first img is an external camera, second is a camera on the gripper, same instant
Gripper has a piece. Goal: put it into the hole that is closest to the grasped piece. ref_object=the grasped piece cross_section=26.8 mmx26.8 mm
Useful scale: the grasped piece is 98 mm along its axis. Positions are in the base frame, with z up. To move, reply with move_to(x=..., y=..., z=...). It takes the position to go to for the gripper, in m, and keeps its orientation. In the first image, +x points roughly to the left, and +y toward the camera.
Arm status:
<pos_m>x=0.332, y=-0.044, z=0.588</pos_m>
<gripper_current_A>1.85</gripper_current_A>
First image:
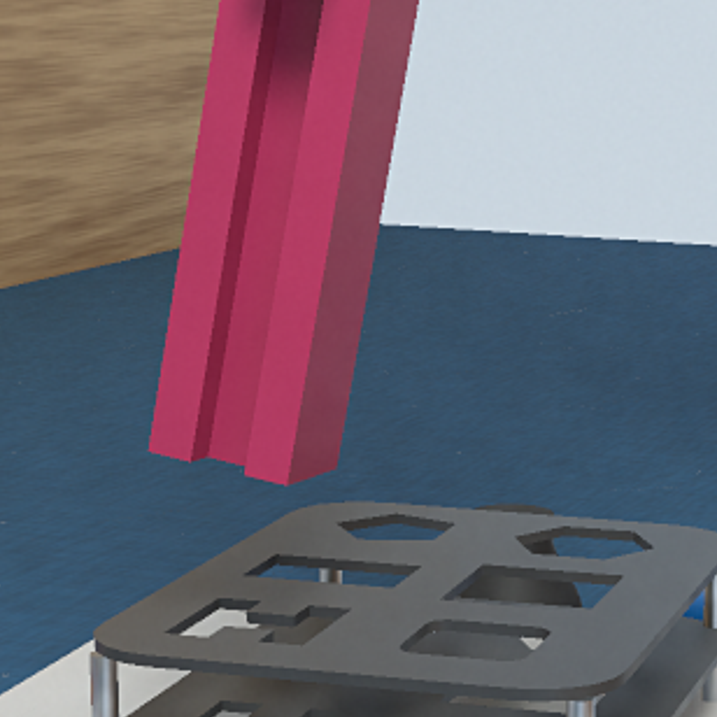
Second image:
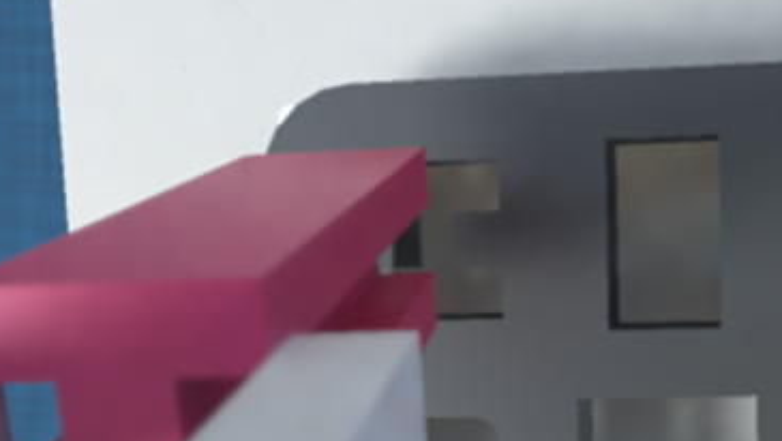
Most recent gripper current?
1.85 A
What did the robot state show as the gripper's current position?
x=0.332, y=-0.044, z=0.588
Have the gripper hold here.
move_to(x=0.332, y=-0.044, z=0.588)
